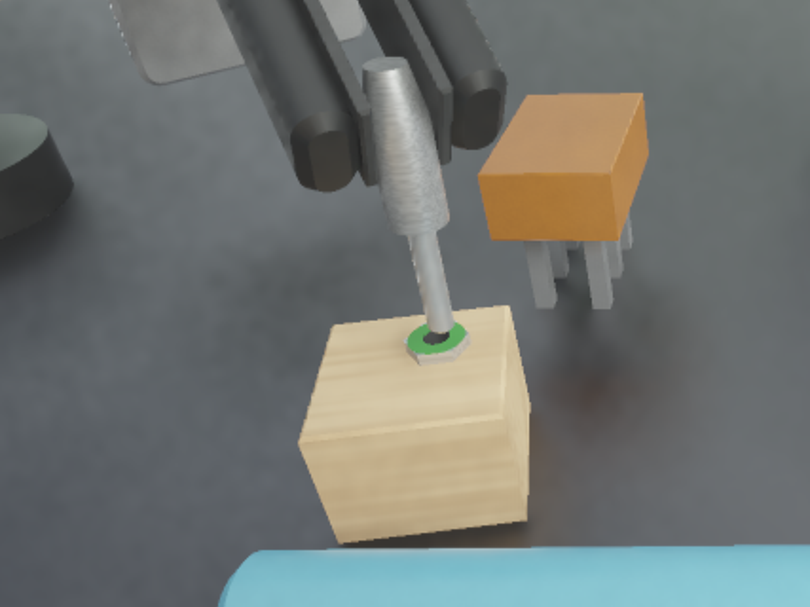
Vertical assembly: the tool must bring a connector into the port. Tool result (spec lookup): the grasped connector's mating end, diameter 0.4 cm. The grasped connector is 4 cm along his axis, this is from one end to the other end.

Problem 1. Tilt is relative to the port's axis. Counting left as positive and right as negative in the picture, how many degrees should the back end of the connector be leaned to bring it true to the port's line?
2°
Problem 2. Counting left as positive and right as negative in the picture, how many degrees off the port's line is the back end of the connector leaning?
-2°
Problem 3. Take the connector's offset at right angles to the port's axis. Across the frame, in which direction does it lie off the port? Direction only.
right
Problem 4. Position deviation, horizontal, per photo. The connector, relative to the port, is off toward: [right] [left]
Right
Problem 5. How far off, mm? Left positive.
-1.2 mm
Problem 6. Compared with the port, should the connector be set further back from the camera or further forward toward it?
Further back
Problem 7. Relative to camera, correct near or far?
Far
